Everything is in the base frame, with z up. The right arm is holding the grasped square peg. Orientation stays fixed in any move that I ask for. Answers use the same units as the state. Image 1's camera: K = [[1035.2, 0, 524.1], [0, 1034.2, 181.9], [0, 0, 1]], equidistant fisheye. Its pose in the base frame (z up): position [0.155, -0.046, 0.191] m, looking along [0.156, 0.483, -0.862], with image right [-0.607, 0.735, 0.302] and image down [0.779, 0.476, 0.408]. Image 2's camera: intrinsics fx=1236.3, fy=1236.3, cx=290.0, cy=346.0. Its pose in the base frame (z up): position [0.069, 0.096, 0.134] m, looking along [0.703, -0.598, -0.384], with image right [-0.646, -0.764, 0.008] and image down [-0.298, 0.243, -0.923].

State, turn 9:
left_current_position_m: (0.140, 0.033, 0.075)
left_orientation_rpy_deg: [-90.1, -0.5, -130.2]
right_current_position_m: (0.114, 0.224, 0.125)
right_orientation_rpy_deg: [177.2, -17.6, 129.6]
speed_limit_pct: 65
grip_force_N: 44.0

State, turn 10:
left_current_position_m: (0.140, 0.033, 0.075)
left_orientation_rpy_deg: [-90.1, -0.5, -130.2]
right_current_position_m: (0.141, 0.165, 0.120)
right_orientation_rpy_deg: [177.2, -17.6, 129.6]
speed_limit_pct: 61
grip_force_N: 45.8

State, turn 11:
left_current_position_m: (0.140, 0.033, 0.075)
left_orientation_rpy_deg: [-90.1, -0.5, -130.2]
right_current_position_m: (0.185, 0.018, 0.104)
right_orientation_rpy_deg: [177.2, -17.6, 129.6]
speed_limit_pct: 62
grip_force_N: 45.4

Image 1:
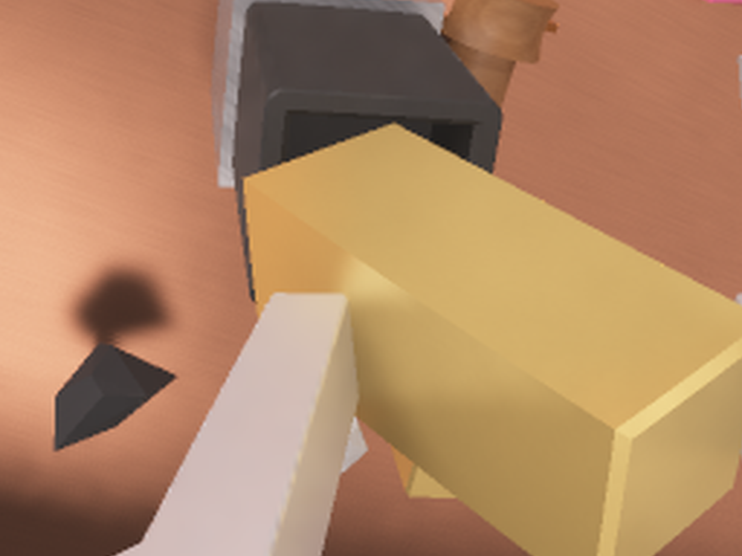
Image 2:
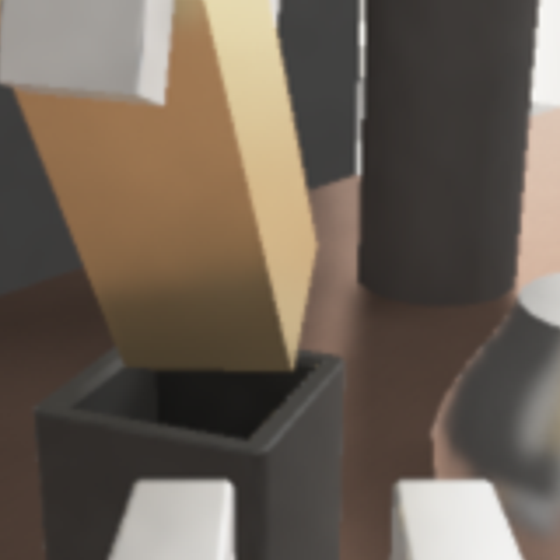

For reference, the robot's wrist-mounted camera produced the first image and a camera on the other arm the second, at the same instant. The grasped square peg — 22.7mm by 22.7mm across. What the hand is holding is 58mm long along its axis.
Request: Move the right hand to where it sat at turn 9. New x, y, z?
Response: (0.114, 0.224, 0.125)

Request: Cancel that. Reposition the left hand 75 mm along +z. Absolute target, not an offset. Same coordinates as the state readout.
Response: (0.140, 0.033, 0.150)

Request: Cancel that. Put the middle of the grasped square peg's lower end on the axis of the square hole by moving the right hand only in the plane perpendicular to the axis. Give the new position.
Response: (0.182, 0.026, 0.104)
